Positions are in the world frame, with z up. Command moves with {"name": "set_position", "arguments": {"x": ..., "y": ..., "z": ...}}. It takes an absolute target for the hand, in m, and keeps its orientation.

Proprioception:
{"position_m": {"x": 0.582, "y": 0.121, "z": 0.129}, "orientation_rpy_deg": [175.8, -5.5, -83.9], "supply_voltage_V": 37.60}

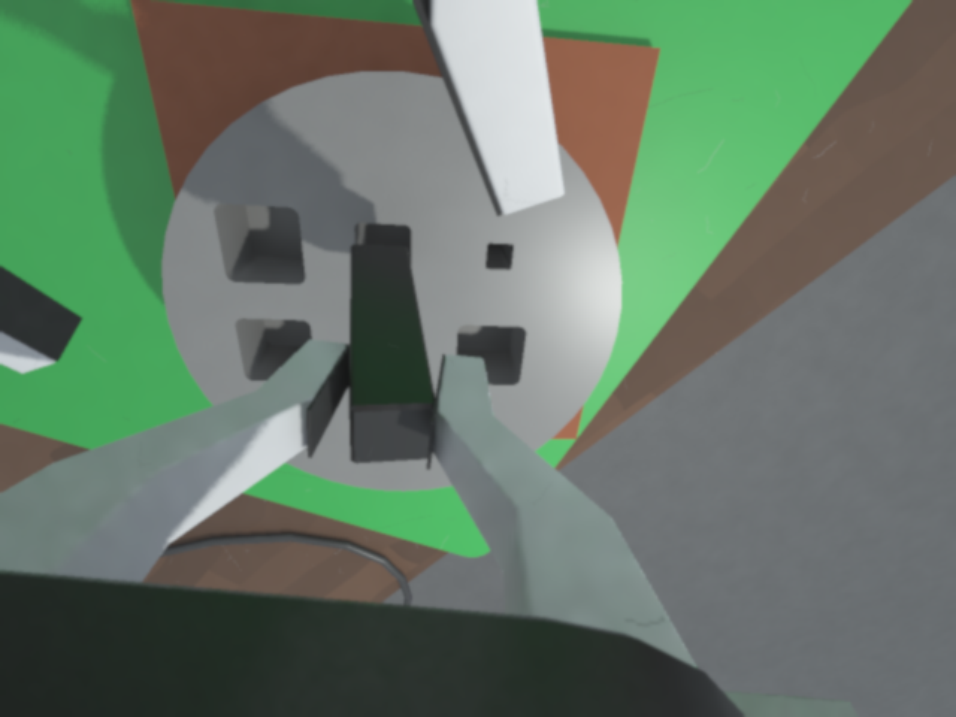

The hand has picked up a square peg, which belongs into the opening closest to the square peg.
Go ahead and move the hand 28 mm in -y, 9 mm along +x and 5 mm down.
{"name": "set_position", "arguments": {"x": 0.591, "y": 0.093, "z": 0.124}}
